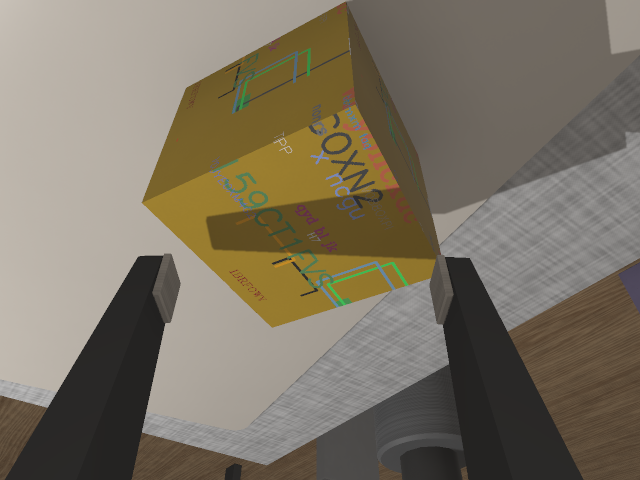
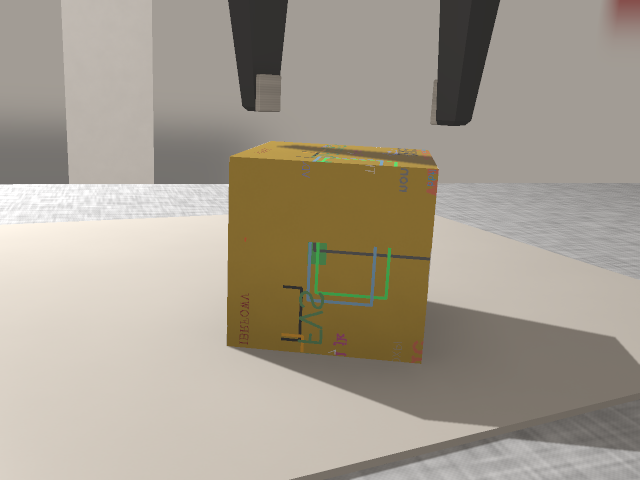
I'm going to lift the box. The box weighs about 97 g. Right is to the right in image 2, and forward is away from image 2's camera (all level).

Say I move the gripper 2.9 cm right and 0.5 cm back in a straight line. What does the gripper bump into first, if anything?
Nothing
